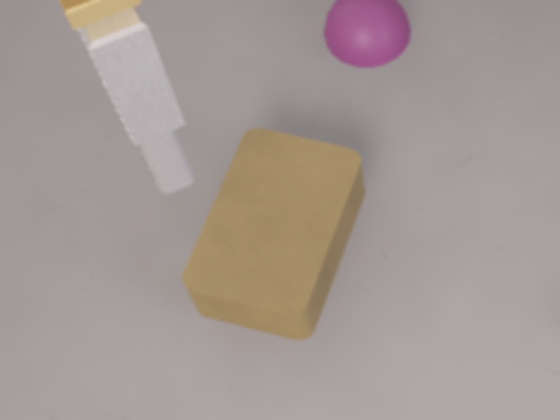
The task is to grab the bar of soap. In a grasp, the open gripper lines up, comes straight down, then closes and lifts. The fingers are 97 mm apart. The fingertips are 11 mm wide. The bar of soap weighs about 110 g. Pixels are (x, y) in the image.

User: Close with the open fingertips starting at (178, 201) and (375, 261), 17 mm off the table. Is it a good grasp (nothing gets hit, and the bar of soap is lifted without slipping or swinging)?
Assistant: Yes.
